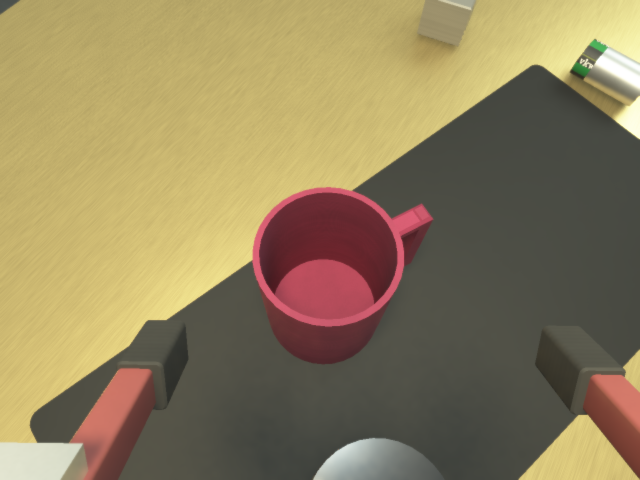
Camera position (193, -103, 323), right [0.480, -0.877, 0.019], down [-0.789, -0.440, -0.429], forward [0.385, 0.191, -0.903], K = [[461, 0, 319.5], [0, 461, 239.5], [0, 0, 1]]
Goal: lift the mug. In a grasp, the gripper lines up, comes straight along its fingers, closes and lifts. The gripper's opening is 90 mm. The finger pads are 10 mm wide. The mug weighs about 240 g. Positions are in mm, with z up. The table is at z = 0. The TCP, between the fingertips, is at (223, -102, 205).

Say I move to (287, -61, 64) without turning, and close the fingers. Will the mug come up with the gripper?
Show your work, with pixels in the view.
Open fingertips: (250, 270) and (399, 272)
Their height above the table: 64 mm
Way in: clear.
The fingers overlap it by 57 mm from their tips.
Width at the pads: 78 mm
Once gripped, the pads press on it head-on.
Weight: about 240 g
Center of mass: (333, 283)
The pads can hold that.
Answer: Yes.
